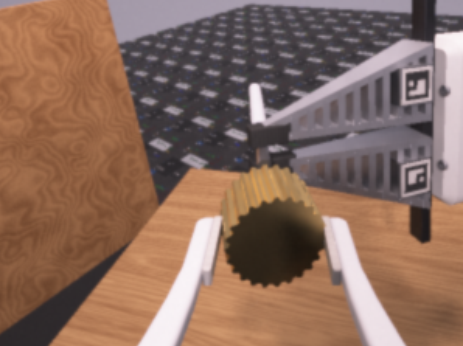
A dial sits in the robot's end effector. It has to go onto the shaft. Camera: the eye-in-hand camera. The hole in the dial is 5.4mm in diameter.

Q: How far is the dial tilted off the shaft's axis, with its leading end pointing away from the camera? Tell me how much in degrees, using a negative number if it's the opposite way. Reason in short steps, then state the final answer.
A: Leading end at [265, 205]
10 mm back along its center line: [272, 228]
If it were straight, that would be at [267, 226]
The difference has a component of 2.9 px farther from the camera
At about 3.5 px/mm, that's 2.9 / 3.5 = 0.8 mm
Its tail end leans asin(0.8 / 10) = 5° that way, so its leading end points closer to the camera
=> -5
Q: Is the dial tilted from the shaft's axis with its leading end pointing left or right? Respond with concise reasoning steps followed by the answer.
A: Leading end at [265, 205]
10 mm back along its center line: [272, 228]
If it were straight, that would be at [267, 226]
The difference has a component of 4.6 px right
At about 3.86 px/mm, that's 4.6 / 3.86 = 1.2 mm
Its tail end leans asin(1.2 / 10) = 7° that way, so its leading end points left
=> left
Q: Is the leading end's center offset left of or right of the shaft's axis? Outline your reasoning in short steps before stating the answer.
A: Leading end at [265, 205], shaft at [264, 166]
Gap along the axis ≈ 28.8 mm
Pushed straight on, it lands at [260, 162]
Its miss has a component of 3.2 px left
Scale that way ≈ 2.78 px/mm
Offset = 3.2 / 2.78 = 1.2 mm
=> left
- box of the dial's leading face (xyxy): [223, 167, 305, 241]
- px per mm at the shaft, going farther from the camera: 2.6
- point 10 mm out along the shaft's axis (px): [265, 179]
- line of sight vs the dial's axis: 36 degrees
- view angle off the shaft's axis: 25 degrees
